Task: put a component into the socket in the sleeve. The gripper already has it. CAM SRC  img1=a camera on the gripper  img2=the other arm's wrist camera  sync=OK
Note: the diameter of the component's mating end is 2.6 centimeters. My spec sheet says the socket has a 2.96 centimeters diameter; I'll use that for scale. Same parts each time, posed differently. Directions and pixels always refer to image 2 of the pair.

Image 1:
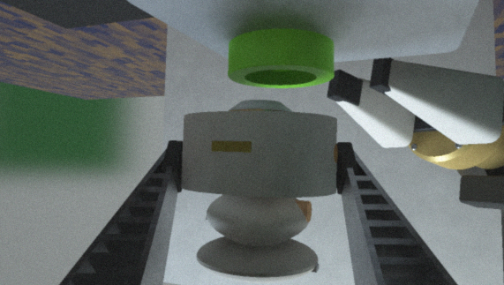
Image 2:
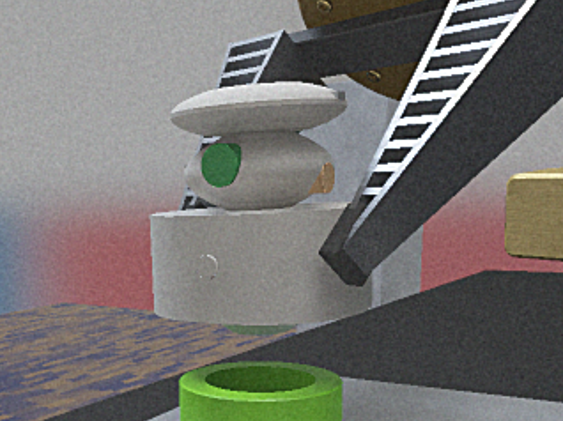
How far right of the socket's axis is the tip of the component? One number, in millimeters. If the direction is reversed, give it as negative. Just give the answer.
0.3
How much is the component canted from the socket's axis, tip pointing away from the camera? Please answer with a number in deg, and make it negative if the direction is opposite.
0.2

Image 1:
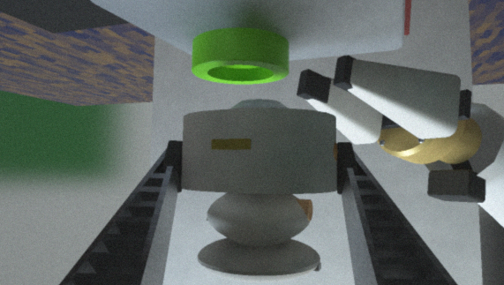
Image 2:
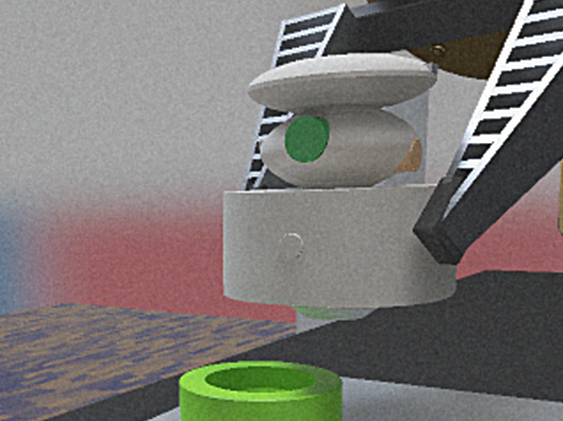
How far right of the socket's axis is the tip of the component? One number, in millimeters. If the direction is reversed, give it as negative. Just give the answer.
19.4
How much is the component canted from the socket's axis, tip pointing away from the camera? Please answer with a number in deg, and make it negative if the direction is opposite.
0.0

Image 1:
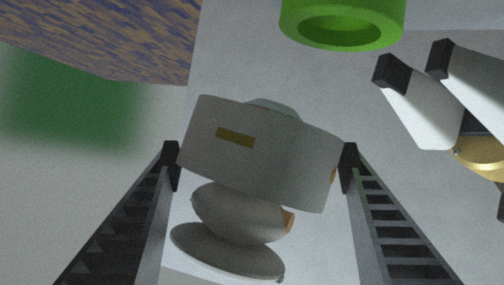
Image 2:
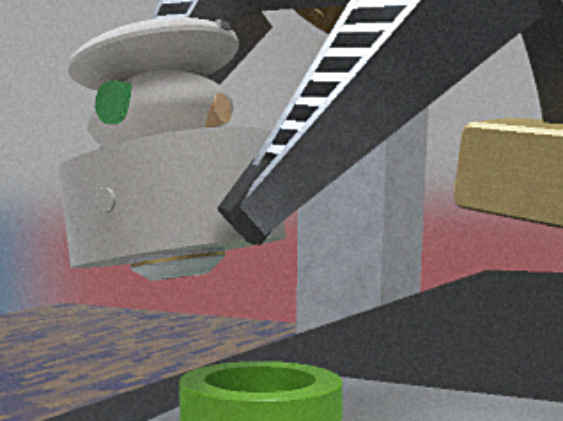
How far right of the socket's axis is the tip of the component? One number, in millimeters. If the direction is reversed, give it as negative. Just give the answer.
-21.2
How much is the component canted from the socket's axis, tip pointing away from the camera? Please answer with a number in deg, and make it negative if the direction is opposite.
-7.4

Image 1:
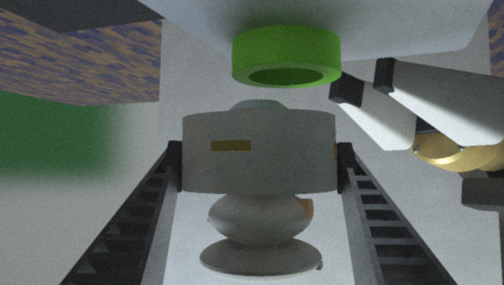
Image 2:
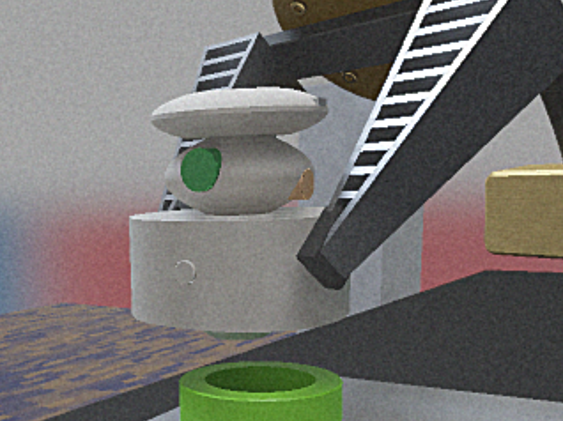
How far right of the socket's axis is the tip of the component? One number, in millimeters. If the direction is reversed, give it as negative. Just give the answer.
-5.7
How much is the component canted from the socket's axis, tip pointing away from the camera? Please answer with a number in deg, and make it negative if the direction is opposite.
1.3

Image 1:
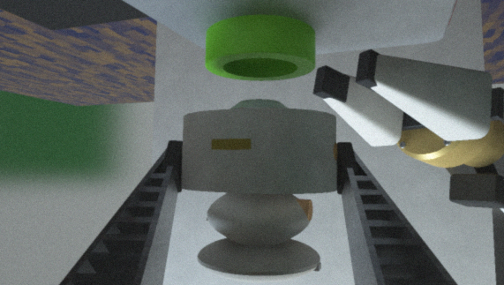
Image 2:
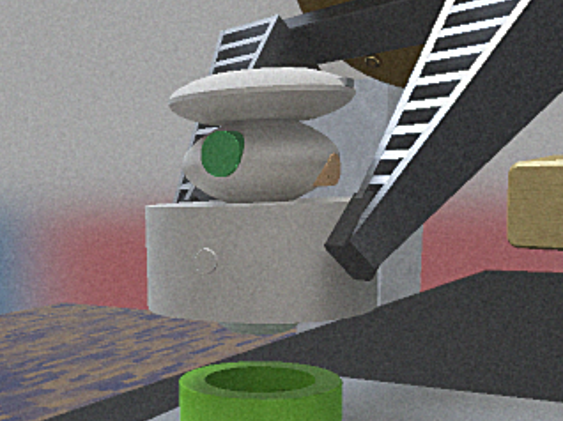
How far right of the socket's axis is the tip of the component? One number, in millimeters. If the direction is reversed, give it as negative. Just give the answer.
0.0
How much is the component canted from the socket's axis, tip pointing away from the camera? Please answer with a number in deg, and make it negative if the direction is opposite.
0.0
